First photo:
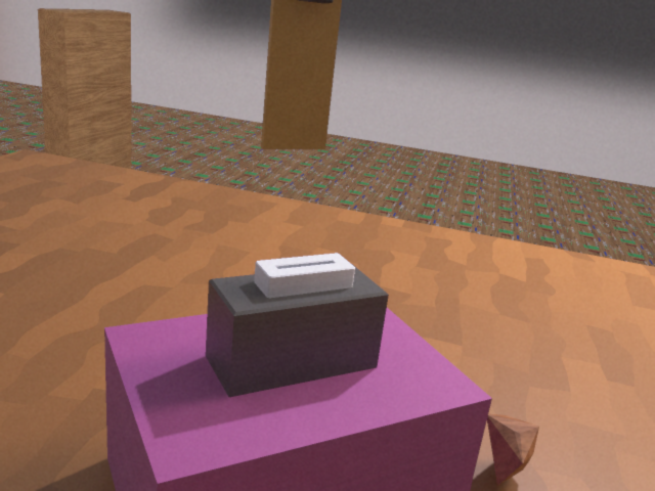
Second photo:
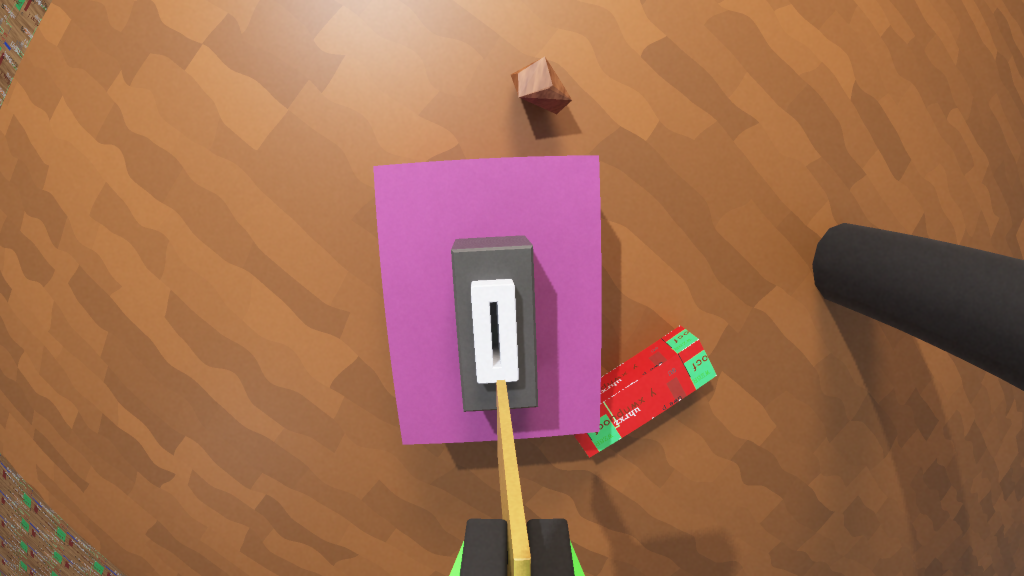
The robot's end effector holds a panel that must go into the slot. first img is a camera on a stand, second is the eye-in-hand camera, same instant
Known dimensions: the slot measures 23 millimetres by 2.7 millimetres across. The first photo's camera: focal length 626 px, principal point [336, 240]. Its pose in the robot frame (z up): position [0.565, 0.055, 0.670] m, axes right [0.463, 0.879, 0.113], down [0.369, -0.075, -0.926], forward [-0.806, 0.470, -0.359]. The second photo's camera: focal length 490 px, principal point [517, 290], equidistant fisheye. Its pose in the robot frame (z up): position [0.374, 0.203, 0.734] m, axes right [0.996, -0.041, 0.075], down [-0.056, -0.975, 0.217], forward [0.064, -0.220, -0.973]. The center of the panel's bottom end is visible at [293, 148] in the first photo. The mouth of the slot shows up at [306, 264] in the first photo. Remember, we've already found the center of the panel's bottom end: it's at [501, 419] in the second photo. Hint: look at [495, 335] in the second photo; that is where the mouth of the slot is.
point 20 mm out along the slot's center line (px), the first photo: [311, 213]
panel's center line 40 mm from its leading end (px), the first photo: [305, 24]
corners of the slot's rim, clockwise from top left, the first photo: [275, 265], [331, 259], [335, 262], [278, 268]
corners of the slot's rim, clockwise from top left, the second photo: [489, 302], [497, 302], [501, 367], [493, 367]
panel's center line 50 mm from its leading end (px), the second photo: [515, 551]
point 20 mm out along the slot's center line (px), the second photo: [497, 356]
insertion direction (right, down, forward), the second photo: [-0.07, -0.22, 0.97]
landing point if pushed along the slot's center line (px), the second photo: [495, 360]
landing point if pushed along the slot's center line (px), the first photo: [283, 266]

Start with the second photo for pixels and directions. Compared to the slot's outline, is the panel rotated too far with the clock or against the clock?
with

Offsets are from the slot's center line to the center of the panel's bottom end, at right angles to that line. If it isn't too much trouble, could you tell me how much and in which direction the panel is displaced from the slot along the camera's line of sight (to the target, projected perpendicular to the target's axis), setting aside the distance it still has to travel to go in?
9.0 mm away from the camera

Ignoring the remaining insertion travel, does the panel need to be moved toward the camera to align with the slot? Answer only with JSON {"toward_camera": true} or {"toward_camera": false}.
{"toward_camera": true}

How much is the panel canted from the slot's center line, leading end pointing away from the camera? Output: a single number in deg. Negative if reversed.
0

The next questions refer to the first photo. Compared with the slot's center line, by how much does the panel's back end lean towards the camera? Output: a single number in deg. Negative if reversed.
0

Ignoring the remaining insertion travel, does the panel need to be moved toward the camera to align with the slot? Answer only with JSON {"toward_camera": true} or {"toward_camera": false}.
{"toward_camera": false}

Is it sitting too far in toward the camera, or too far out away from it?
Too far in toward the camera
